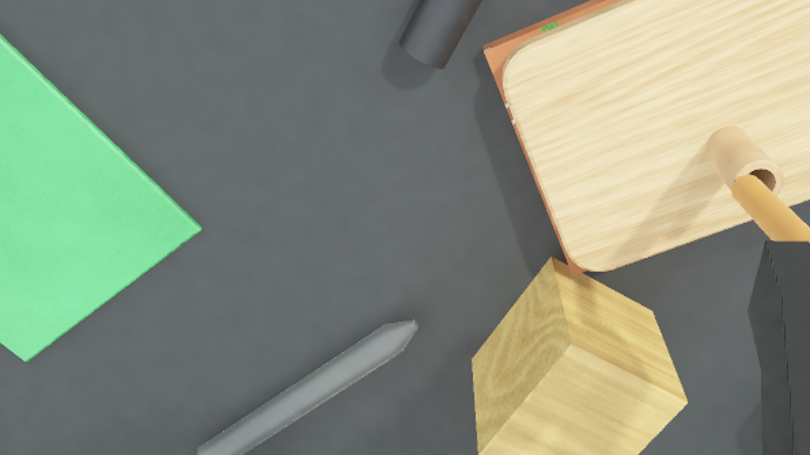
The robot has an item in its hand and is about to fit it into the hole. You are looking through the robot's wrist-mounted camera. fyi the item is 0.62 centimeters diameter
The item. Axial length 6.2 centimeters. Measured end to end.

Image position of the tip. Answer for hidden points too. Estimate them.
[745, 188]
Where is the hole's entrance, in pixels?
[758, 184]
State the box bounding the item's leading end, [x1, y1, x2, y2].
[733, 176, 758, 199]
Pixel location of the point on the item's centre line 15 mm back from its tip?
[769, 212]
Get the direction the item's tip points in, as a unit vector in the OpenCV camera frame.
[0.00, -0.42, 0.91]
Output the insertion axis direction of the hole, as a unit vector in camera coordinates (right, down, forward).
[0.01, -0.46, 0.89]
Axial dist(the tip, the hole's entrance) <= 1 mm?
Yes
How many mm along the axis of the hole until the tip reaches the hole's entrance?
0.3 mm
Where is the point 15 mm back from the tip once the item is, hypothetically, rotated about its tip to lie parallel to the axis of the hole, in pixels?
[768, 216]
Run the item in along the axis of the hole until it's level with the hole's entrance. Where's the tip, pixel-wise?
[745, 187]
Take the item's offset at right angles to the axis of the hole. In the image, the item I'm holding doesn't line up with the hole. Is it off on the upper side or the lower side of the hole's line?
lower
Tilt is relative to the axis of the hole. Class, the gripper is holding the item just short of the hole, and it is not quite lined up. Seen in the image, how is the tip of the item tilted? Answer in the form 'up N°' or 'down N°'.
down 3°
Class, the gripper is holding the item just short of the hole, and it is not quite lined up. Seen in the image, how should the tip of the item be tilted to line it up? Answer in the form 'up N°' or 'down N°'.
up 3°
